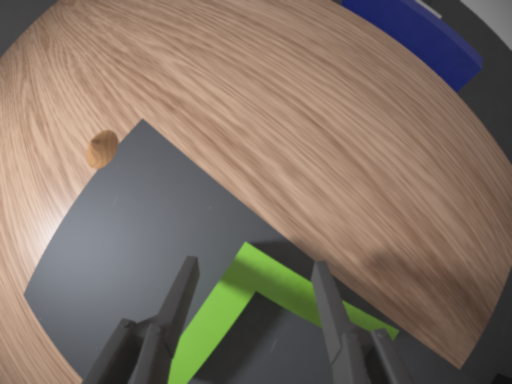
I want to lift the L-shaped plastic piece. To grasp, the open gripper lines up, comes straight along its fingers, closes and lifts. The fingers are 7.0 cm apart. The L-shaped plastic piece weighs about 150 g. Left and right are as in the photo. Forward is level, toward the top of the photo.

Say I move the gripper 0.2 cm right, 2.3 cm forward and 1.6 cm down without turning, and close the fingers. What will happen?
It slips out as the fingers close.

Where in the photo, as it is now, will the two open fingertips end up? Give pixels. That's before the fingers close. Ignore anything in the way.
(208, 230) and (310, 234)

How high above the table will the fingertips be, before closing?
2.4 cm
